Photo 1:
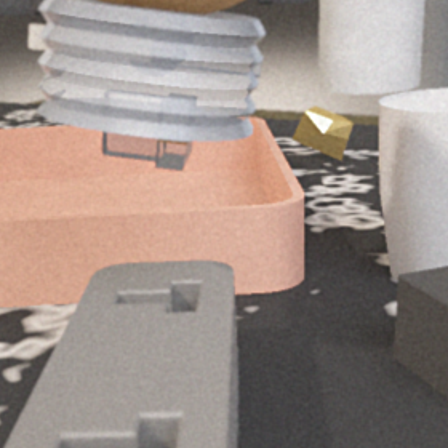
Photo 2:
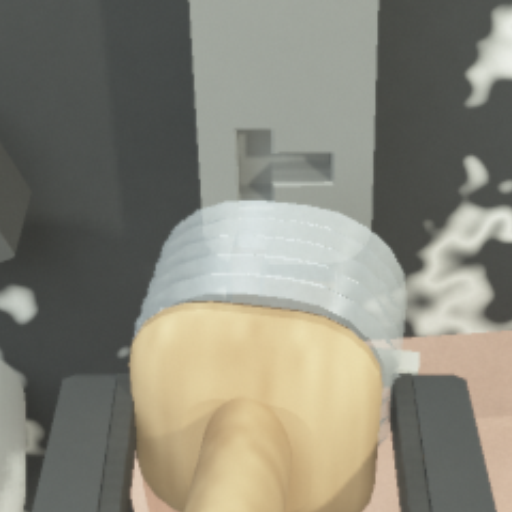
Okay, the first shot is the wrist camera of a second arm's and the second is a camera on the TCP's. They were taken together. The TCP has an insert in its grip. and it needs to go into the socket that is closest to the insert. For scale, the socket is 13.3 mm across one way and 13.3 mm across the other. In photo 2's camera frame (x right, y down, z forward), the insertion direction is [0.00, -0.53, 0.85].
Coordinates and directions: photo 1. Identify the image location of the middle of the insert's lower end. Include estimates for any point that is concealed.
(145, 158)
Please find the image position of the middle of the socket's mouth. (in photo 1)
(157, 296)
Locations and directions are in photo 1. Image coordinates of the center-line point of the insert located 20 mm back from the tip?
(156, 14)
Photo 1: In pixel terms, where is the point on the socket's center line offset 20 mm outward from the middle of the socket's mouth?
(147, 172)
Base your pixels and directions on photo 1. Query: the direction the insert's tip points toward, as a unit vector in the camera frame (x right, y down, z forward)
[-0.11, 0.90, 0.42]
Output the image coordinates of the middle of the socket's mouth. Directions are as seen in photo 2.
(285, 169)
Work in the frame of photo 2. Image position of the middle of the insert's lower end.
(287, 270)
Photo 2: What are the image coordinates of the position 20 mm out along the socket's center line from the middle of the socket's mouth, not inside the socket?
(287, 258)
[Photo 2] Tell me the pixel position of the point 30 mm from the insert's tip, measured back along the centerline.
(248, 451)
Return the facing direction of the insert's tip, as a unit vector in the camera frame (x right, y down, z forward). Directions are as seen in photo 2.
[0.15, -0.54, 0.83]
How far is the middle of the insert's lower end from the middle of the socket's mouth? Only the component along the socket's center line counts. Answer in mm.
22 mm
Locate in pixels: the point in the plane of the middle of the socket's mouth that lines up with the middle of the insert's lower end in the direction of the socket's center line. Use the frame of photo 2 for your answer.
(285, 170)
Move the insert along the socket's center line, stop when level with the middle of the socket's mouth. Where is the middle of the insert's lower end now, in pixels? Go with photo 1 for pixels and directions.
(157, 295)
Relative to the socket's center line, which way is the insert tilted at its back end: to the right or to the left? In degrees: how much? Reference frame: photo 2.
left, 9°
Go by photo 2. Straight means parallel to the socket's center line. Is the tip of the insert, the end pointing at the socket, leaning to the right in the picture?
Yes
